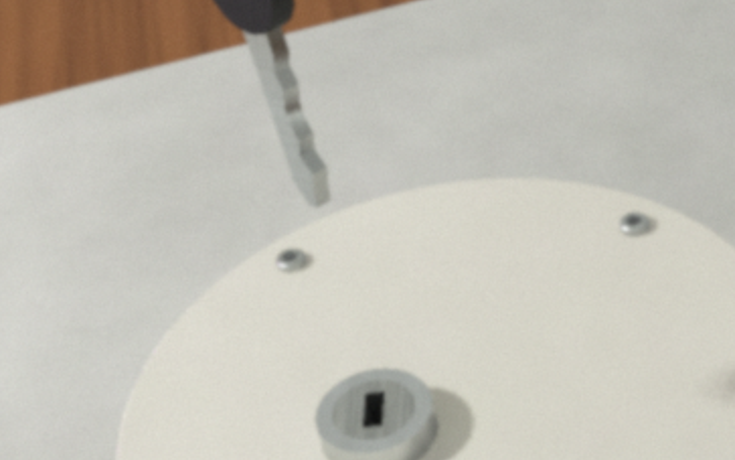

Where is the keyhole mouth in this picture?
(373, 409)
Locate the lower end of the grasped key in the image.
(320, 203)
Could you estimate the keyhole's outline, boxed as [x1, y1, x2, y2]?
[362, 391, 385, 428]
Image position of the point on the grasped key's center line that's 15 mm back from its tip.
(286, 102)
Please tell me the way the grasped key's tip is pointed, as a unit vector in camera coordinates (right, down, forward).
[0.24, 0.88, 0.41]
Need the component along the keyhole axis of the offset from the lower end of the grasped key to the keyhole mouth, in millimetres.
39.8 mm
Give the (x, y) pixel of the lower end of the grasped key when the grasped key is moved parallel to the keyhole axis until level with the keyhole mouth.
(373, 410)
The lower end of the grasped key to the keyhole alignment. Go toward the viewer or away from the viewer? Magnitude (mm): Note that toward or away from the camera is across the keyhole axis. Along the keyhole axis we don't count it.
away, 0.2 mm
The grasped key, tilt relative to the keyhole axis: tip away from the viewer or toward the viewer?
toward
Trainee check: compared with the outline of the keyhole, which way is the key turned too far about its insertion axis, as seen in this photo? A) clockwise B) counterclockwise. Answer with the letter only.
B
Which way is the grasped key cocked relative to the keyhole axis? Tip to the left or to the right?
right
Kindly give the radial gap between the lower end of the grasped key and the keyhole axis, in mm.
0.2 mm
